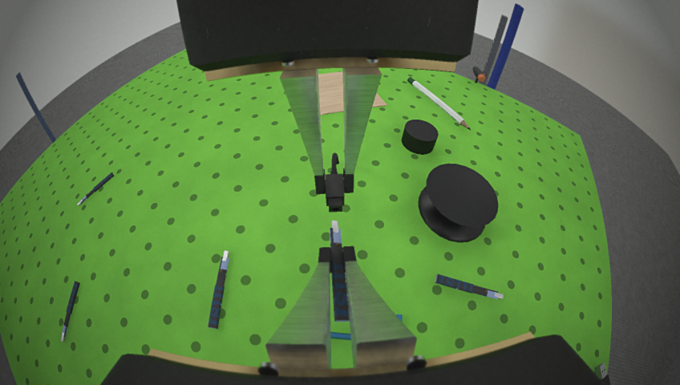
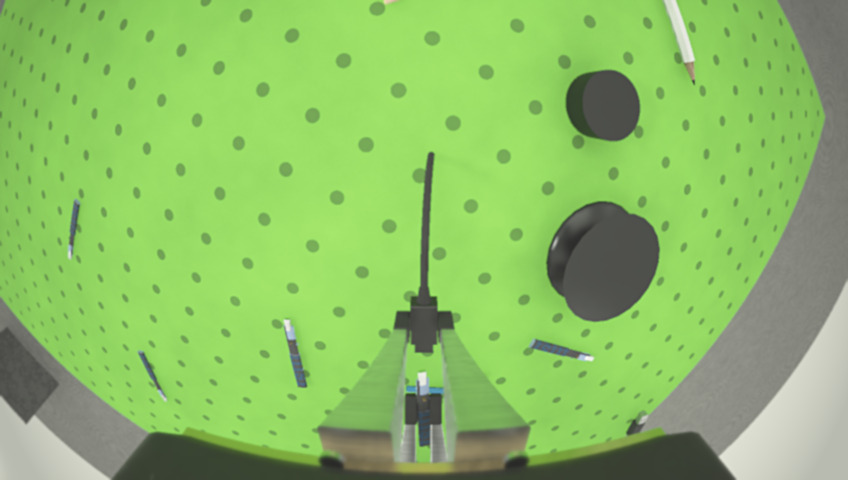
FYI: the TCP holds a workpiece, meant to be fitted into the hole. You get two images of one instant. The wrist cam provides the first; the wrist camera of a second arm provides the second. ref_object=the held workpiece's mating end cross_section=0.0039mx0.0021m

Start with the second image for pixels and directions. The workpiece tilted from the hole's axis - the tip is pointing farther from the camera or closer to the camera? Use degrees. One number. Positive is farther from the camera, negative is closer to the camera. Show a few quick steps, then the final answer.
Tip at (422, 371)
50 mm back along its center line: (424, 439)
If it were straight, that would be at (422, 438)
The difference has a component of 1.8 px closer to the camera
At about 1.44 px/mm, that's 1.8 / 1.44 = 1.2 mm
Its tail end leans asin(1.2 / 50) = 1° that way, so its tip points farther from the camera
Final answer: +1

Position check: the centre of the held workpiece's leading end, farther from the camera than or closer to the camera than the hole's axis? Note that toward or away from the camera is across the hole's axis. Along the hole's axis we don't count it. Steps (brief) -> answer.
The second image: tip at (422, 371), hole at (424, 349)
The first image: tip at (334, 221), hole at (335, 209)
Let g be the gap along the axis, d the offset away from the second image's camera, and s the offset to the right in the second image
s ≈ -0.9 mm
In the second image it looks 9.8 mm out along the axis: 0.79 g - 0.62 d = 9.8
In the first image it looks 6.7 mm out along the axis: 0.8 g + 0.6 d = 6.7
Solving: g = 10.3 mm, d = -2.6 mm
Final answer: closer

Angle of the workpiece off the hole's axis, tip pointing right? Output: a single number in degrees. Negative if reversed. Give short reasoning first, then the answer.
Tip at (422, 371)
50 mm back along its center line: (424, 439)
If it were straight, that would be at (422, 438)
The difference has a component of 2.5 px right
At about 1.9 px/mm, that's 2.5 / 1.9 = 1.3 mm
Its tail end leans asin(1.3 / 50) = 1° that way, so its tip points left
Final answer: -1

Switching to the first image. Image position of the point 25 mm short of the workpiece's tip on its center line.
(337, 263)

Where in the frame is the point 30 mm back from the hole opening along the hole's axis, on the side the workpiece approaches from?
(337, 256)

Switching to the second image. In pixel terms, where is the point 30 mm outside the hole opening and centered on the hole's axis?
(424, 397)

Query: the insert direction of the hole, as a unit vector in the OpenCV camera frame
[0.00, -0.94, -0.33]

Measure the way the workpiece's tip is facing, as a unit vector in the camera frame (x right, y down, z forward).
[-0.03, -0.95, -0.31]

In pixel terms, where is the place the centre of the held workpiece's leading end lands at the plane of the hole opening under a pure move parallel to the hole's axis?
(421, 353)

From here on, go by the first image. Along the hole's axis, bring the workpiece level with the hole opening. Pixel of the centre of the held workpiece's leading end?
(334, 206)

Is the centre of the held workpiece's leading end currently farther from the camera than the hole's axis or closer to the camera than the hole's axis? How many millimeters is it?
2.6 mm closer

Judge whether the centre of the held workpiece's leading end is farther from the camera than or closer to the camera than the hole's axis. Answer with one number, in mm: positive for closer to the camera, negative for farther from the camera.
+2.6
